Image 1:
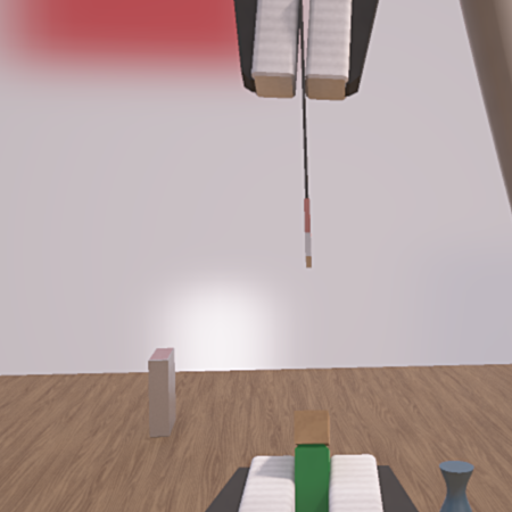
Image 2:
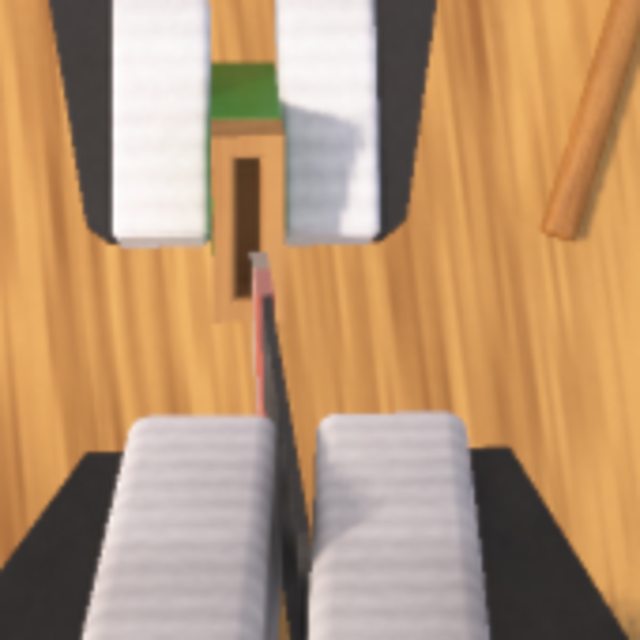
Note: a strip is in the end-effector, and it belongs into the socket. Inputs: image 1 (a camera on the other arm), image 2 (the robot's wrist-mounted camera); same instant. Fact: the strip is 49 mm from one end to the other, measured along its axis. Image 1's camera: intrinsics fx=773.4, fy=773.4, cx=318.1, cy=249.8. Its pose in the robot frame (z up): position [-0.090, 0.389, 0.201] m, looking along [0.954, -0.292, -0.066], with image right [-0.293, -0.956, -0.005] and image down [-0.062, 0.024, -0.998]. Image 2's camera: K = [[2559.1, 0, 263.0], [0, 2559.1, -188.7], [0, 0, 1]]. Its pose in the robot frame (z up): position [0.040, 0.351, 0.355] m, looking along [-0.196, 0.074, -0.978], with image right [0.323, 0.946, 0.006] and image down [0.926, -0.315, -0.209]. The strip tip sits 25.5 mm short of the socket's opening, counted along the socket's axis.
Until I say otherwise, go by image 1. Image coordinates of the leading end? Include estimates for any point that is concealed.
x=308, y=262
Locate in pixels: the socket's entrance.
x=312, y=413
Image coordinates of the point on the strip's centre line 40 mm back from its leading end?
x=302, y=49
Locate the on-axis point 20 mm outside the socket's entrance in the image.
x=311, y=295
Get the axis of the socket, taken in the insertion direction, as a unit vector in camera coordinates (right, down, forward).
[0.01, 0.96, -0.28]
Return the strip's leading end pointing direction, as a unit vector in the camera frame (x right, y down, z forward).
[0.03, 0.97, -0.22]
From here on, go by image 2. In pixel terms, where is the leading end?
x=261, y=328
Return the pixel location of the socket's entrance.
x=248, y=229
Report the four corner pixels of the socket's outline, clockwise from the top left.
x=235, y=159, x=260, y=159, x=261, y=299, x=236, y=300
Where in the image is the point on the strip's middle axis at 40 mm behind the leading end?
x=295, y=563
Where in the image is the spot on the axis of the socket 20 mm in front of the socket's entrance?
x=254, y=320
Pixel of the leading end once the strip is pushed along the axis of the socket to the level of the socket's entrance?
x=252, y=211
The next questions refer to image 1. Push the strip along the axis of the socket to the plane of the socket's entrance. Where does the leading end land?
x=310, y=413
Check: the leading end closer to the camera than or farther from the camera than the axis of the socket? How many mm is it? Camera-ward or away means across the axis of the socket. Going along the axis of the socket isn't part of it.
closer, 1.4 mm
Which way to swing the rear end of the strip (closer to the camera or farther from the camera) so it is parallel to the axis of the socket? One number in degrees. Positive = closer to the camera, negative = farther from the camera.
-3
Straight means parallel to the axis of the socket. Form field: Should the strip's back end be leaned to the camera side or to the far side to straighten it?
The back end should be leaned 3° to the far side.
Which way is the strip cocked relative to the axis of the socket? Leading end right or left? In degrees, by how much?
right, 1°
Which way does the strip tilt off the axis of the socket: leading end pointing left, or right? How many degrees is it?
right, 1°
